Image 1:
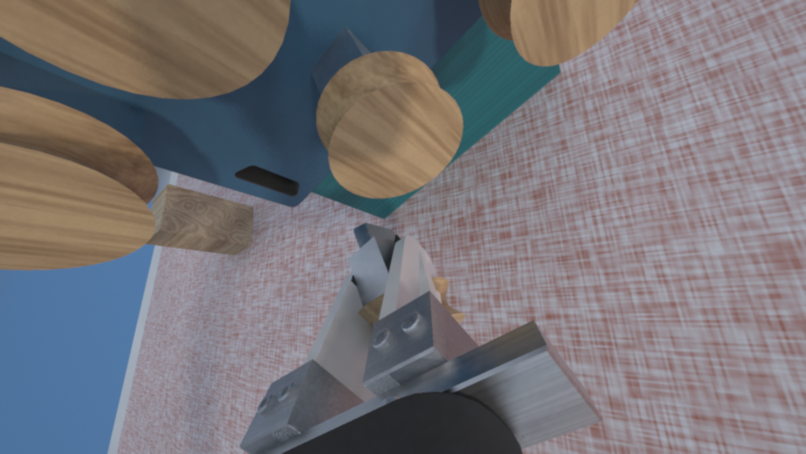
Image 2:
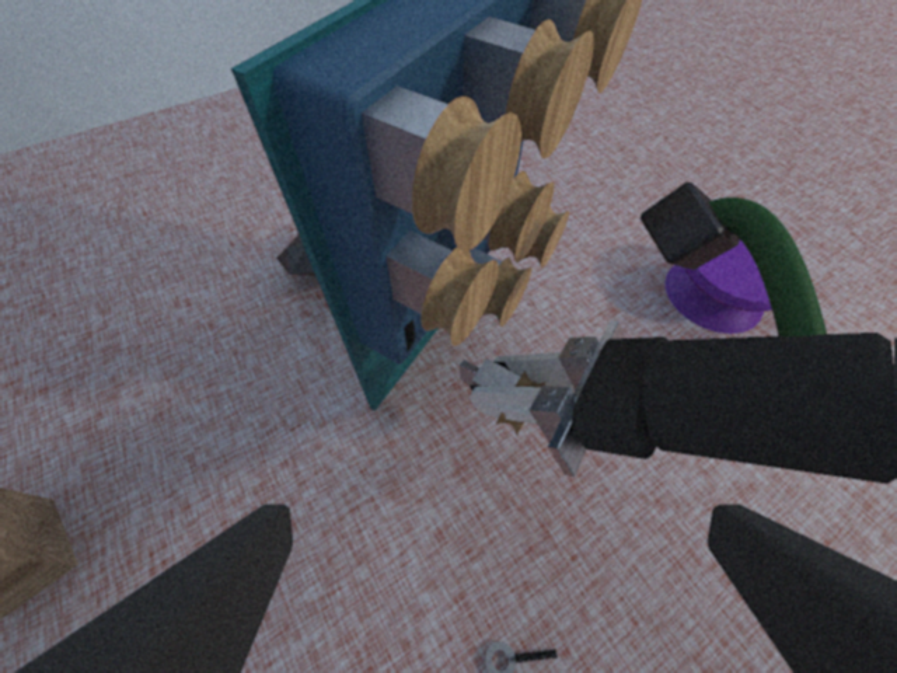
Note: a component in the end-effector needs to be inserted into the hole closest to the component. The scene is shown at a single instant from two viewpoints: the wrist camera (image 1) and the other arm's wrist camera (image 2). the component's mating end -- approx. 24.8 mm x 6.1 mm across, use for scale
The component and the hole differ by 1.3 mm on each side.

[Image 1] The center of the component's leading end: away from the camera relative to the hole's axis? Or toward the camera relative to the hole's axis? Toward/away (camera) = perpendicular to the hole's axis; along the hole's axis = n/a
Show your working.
Image 1: tip at [375, 229], hole at [272, 181]
Image 2: tip at [461, 368], hole at [410, 335]
Let g be the gap along the axis, d the offset away from image 1's camera, and s the offset to the right in image 1
s ≈ 37.5 mm
In image 1 it looks 27.5 mm out along the axis: 0.71 g + 0.69 d - 0.14 s = 27.5
In image 2 it looks 2.6 mm across the axis (down is positive): 0.92 d - 0.4 s = 2.6
Solving: g = 27.5 mm, d = 19.1 mm
Final answer: away
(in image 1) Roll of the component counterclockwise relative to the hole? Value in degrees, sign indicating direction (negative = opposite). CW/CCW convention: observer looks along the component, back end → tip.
4
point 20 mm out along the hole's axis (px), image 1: [279, 217]
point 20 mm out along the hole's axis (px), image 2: [439, 351]
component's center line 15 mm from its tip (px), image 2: [481, 380]
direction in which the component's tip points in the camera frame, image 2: [-0.85, -0.46, 0.27]
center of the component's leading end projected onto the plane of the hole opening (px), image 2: [427, 349]
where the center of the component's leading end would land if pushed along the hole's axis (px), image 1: [359, 188]
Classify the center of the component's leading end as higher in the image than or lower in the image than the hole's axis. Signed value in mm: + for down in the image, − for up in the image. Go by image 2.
2.4
